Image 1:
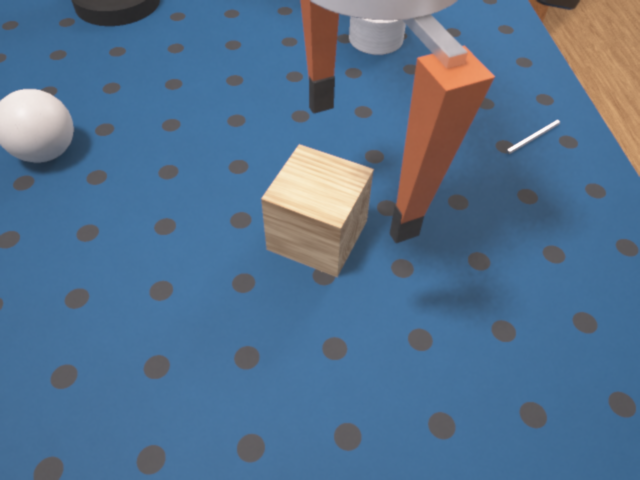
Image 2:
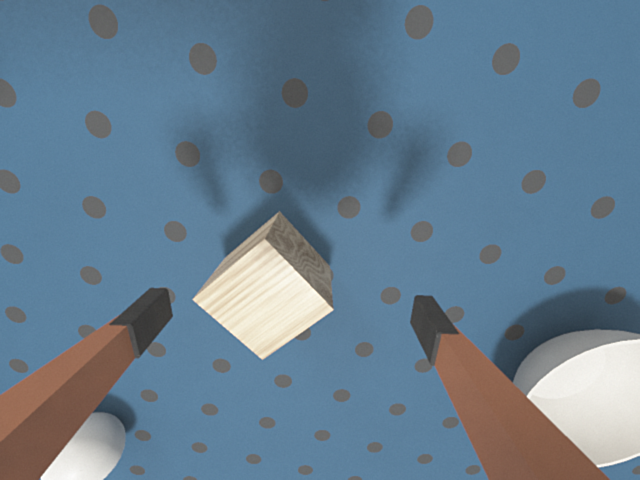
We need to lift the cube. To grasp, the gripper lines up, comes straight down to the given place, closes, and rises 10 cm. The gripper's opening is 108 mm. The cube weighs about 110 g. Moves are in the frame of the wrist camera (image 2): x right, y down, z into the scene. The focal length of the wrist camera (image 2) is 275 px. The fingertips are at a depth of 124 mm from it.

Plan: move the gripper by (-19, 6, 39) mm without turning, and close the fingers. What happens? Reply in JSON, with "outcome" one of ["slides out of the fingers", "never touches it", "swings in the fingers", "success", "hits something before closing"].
{"outcome": "success"}

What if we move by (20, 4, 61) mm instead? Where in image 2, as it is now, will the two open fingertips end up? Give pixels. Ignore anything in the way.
(250, 287) and (411, 292)

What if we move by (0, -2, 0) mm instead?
(171, 297) and (411, 304)

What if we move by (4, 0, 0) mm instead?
(180, 302) and (420, 309)
